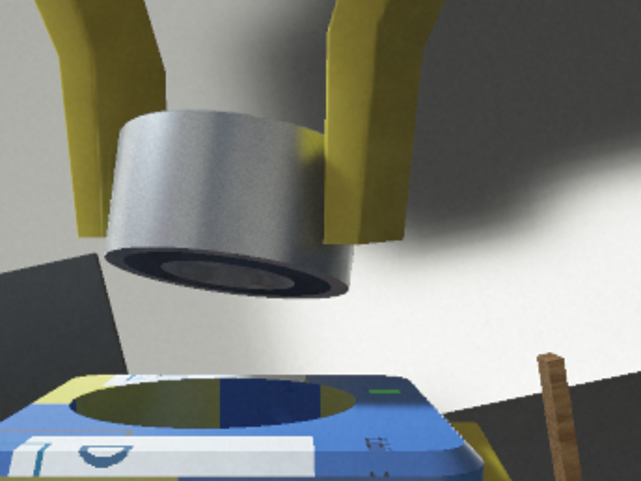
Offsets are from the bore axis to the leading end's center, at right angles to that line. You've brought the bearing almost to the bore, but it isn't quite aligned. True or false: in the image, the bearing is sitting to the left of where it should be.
False

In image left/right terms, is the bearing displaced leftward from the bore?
No

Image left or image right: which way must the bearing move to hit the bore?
Image left

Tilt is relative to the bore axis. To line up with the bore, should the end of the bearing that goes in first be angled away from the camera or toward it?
away

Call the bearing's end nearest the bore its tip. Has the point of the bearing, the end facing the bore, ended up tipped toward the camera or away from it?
Toward the camera

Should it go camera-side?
Yes.

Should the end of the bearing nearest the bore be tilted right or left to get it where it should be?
right
